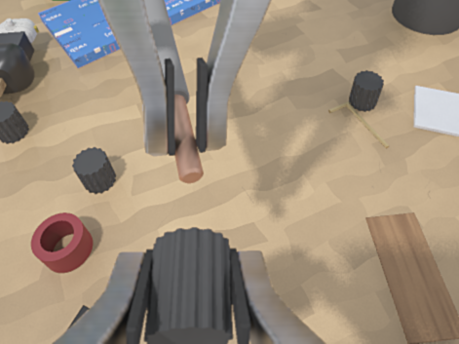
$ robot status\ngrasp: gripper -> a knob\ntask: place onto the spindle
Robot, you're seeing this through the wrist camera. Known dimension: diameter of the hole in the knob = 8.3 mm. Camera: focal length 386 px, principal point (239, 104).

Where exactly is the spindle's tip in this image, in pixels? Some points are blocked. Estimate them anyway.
(191, 177)

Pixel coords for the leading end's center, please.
(192, 245)

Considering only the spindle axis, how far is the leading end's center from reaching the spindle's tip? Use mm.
21.7 mm

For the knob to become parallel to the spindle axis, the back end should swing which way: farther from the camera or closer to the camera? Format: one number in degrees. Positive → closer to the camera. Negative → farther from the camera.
-2

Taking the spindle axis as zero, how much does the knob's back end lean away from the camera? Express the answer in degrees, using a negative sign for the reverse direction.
-2

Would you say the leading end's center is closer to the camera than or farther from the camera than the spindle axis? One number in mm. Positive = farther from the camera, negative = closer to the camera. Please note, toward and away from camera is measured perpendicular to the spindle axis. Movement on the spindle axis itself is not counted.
-0.4

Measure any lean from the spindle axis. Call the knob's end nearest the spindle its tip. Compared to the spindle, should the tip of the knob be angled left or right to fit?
Left.

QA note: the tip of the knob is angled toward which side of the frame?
Right

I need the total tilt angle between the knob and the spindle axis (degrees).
12 degrees
